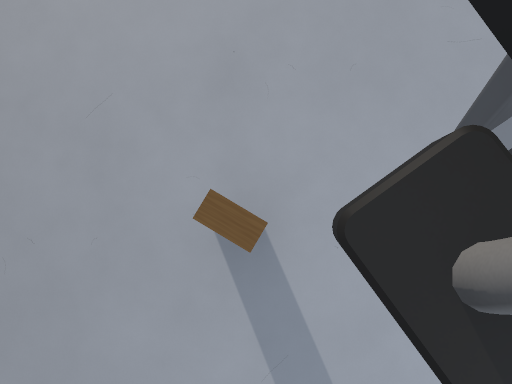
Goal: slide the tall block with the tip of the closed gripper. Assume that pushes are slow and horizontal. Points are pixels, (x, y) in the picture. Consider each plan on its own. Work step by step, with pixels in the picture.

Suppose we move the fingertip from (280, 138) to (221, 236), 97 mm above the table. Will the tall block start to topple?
Center of mass: (234, 223)
The push is 97 mm up, and the edge of the base is 8 mm past the center of mass.
Tipping takes table friction over about 0.1, and most tables have more.
Answer: Yes

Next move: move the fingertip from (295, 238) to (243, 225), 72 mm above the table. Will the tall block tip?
Center of mass: (234, 223)
The push is 72 mm up, and the edge of the base is 17 mm past the center of mass.
Tipping takes table friction over about 0.2, and most tables have more.
Answer: Yes.
